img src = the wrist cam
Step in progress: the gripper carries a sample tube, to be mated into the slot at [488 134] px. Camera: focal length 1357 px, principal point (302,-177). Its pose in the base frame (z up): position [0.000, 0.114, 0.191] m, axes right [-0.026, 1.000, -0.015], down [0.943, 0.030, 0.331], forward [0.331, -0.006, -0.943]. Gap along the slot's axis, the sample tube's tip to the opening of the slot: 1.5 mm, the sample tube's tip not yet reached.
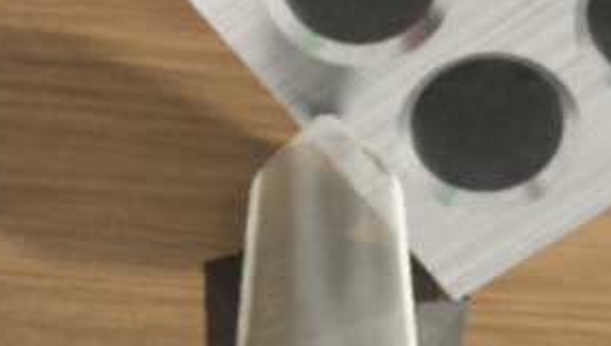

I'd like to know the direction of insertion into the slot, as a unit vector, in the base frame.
[0.00, 0.00, -1.00]
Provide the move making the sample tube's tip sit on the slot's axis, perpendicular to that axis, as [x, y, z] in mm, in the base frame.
[0.9, 19.5, 0.0]
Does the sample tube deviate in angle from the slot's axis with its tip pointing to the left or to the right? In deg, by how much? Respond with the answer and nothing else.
0°
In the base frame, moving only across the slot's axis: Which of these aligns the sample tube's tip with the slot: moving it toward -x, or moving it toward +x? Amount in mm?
+x, 0.9 mm
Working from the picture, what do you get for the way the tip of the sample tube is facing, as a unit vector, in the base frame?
[0.00, 0.00, -1.00]
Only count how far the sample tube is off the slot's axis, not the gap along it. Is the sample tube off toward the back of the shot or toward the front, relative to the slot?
Toward the front
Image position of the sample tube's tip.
(325,129)
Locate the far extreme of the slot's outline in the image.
(494,201)
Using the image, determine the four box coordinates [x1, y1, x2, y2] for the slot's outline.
[410, 65, 567, 201]
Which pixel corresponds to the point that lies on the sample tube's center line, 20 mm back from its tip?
(326,234)
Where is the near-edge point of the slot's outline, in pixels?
(482,65)
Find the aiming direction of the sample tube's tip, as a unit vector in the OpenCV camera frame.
[0.02, -0.33, 0.94]
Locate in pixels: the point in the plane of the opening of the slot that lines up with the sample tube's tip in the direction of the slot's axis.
(325,123)
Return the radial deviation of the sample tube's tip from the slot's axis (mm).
19.5 mm
